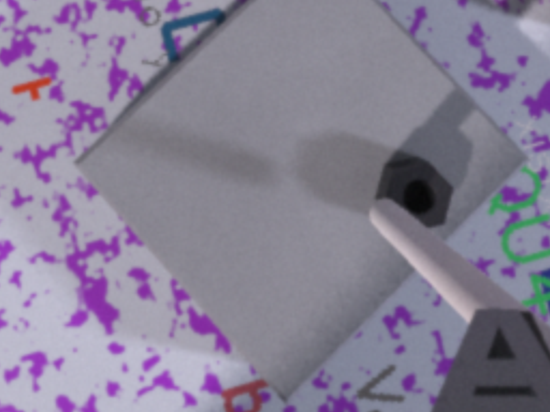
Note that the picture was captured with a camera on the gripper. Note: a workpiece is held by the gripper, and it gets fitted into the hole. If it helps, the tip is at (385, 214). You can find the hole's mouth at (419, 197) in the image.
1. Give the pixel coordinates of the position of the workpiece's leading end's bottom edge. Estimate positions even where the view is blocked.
(385, 230)
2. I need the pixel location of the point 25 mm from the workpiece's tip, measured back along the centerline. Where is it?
(413, 240)
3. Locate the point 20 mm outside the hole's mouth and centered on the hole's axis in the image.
(445, 214)
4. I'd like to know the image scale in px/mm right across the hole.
4.5
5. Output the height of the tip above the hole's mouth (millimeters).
3.0 mm
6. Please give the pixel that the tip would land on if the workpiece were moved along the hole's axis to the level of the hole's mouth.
(382, 211)
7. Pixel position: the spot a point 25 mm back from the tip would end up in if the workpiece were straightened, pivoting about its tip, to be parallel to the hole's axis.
(413, 240)
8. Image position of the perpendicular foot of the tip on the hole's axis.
(422, 199)
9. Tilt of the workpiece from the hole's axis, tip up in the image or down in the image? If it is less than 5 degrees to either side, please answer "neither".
neither
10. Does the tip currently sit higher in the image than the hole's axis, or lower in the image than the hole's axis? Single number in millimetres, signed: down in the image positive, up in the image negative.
3.1
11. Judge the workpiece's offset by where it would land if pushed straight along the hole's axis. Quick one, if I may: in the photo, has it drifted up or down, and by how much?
Down, 3.1 mm
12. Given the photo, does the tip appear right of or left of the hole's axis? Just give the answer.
left
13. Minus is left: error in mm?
-8.4 mm
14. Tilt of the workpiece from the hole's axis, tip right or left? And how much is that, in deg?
0 degrees
